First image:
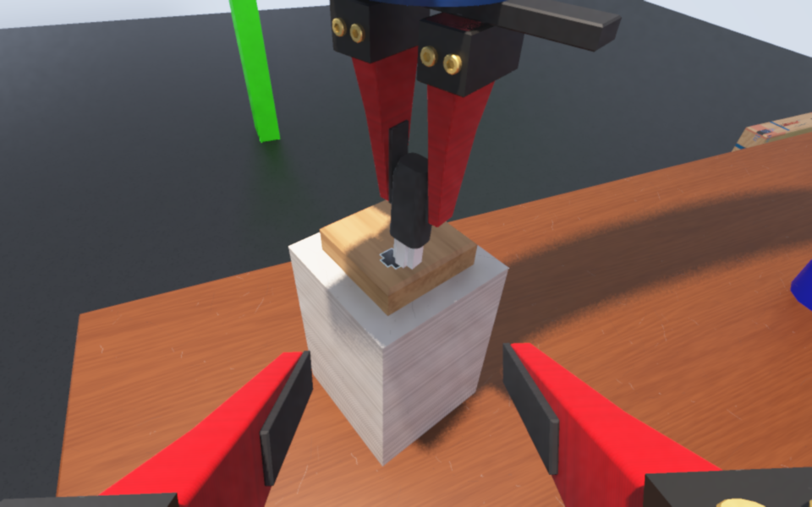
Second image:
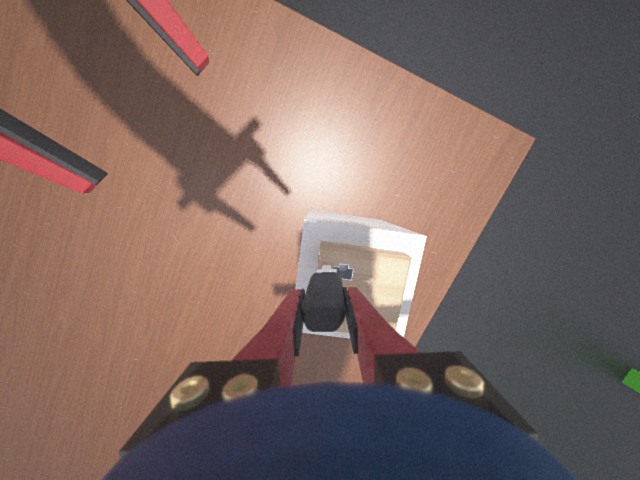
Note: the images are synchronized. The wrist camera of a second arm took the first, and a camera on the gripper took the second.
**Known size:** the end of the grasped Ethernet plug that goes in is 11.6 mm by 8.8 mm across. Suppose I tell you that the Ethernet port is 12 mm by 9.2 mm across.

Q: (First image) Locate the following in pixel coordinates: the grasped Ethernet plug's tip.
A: x=407, y=259

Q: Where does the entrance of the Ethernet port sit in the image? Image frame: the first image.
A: x=393, y=258

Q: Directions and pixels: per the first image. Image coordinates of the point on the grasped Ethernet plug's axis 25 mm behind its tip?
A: x=411, y=218

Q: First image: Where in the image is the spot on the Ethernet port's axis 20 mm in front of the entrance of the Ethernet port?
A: x=394, y=226

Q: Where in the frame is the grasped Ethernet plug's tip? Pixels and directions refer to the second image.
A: x=327, y=274

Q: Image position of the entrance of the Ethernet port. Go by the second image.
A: x=342, y=273

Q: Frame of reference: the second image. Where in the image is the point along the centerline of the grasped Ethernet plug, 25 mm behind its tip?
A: x=325, y=290

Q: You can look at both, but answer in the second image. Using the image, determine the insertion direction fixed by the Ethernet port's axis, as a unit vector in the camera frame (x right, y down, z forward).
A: [-0.01, -0.18, 0.98]

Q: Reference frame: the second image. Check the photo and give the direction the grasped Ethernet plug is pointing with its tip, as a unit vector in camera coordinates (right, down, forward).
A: [0.05, -0.17, 0.98]

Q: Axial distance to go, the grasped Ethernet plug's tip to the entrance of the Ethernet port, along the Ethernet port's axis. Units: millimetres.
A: 7 mm

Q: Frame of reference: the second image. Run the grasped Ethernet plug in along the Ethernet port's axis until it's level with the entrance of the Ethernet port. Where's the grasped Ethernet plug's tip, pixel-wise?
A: x=326, y=270

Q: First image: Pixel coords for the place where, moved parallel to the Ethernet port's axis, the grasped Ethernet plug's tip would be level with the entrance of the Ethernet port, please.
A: x=406, y=270

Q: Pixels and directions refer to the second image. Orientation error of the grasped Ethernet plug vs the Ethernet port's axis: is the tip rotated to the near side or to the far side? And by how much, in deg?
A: 1 deg to the far side

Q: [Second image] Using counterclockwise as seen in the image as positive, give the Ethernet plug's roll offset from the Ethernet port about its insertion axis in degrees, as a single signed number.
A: 10

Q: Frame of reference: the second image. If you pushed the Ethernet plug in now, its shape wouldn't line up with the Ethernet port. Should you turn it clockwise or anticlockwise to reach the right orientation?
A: Turn it clockwise.

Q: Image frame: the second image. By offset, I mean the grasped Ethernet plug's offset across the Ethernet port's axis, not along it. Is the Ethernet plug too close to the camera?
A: Yes.

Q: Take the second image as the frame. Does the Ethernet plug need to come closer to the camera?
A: No.

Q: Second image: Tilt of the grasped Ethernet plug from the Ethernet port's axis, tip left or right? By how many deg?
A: 3 deg right

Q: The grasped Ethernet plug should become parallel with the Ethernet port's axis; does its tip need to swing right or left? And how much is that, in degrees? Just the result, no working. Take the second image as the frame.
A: 3 deg left

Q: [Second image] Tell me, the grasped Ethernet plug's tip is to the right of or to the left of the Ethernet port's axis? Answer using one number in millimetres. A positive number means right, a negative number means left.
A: -10

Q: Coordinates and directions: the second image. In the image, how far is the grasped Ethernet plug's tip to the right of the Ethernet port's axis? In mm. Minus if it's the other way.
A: -10

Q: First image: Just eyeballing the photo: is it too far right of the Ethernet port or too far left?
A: It's too far right.
